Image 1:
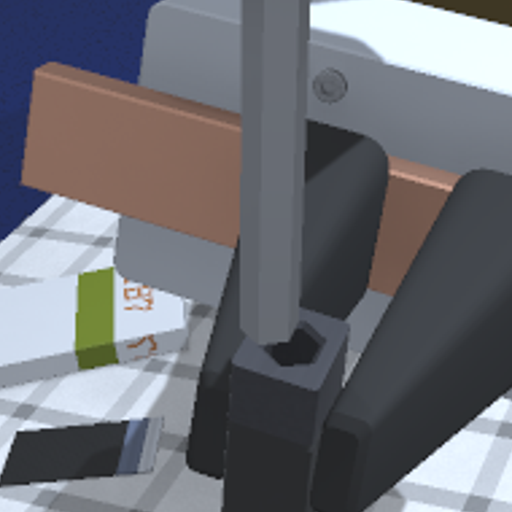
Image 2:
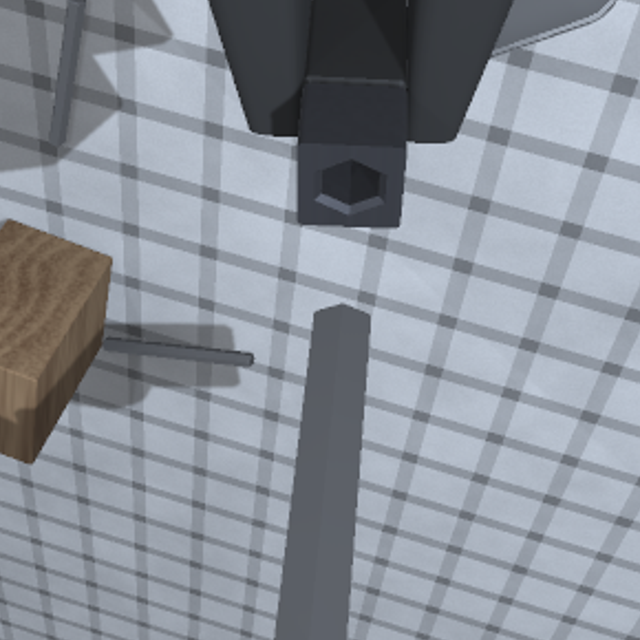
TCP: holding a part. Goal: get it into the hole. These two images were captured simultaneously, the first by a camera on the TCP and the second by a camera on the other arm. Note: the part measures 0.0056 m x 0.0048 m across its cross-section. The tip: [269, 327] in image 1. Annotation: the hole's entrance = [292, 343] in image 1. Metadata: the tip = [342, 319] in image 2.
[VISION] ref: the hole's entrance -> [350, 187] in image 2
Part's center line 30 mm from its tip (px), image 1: [275, 55]
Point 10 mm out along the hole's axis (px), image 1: [300, 266]
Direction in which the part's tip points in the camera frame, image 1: [-0.06, 0.87, 0.48]
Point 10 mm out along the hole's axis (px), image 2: [346, 278]
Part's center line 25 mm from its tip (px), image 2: [313, 619]
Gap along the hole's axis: 0.009 m
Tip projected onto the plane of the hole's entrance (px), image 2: [346, 243]
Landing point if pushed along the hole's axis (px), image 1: [263, 393]
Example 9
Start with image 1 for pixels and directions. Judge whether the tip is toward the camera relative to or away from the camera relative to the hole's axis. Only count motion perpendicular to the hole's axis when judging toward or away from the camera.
Toward
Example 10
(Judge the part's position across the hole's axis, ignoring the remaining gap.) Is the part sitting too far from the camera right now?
No
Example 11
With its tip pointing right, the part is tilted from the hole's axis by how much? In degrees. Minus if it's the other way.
+3
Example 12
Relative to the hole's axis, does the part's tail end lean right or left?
Left
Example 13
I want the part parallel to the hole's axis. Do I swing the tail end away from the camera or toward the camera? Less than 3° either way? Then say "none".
none
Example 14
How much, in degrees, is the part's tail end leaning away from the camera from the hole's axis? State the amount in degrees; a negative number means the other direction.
-1
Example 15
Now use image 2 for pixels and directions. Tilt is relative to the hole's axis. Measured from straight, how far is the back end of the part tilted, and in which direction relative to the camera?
2°, away from the camera
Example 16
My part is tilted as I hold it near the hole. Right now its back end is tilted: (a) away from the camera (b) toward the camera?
a
